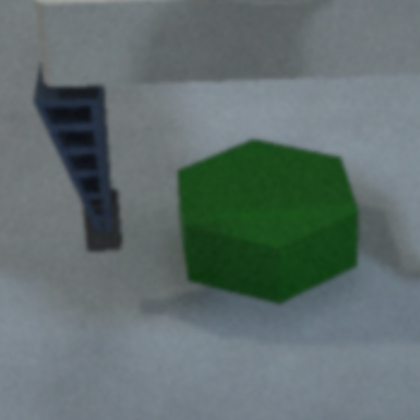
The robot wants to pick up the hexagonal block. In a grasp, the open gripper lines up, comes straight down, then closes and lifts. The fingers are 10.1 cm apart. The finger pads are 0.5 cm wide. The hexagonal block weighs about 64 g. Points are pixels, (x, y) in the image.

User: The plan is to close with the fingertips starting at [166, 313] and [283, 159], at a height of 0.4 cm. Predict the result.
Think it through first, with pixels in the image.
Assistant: Way in: clear.
The fingers overlap it by 2.0 cm from their tips.
Width at the pads: 5.8 cm
Once gripped, the pads press on it head-on.
Weight: about 64 g
Center of mass: [266, 217], 1.3 cm horizontally from the middle of where it's gripped
The pads can hold that.
Answer: It's held firmly, and lifts cleanly.
